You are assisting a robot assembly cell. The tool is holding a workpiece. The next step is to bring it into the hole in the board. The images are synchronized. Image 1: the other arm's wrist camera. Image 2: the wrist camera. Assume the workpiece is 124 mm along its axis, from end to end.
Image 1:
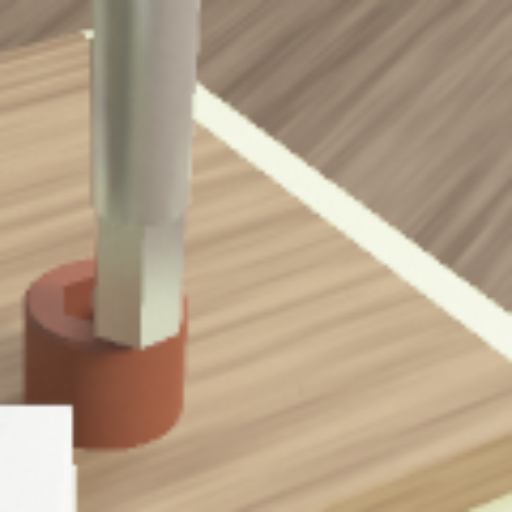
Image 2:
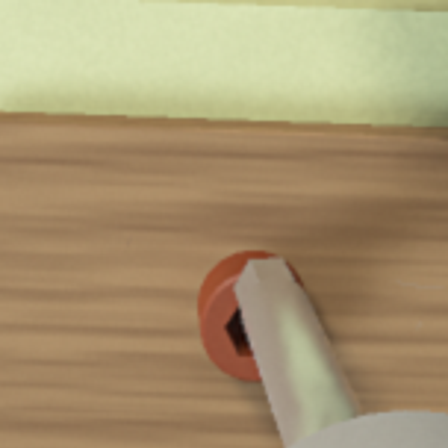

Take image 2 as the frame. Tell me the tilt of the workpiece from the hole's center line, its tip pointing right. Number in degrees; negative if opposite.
-2

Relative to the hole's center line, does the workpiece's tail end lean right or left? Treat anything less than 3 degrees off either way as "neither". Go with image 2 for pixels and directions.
neither
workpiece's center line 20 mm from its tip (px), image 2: [287, 338]
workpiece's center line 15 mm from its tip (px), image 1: [141, 130]
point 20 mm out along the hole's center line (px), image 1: [112, 32]
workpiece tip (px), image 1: [135, 324]
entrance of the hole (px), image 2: [257, 328]
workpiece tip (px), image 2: [265, 286]

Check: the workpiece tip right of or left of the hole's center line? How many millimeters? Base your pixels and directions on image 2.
right, 1.9 mm

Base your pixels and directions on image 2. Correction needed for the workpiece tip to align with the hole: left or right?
left

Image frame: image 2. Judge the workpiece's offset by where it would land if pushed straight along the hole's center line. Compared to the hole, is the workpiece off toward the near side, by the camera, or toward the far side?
Toward the near side, 4.2 mm.

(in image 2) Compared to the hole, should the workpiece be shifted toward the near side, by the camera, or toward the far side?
Toward the far side, 4.2 mm.
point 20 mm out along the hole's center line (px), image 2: [272, 389]
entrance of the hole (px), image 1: [105, 299]
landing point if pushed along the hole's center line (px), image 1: [135, 333]
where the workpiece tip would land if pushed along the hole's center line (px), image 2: [265, 284]

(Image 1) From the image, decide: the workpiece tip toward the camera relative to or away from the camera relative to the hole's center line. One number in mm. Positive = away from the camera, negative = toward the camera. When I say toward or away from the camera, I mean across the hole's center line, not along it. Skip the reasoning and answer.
-4.1

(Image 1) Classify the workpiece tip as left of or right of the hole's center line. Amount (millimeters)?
right, 2.1 mm
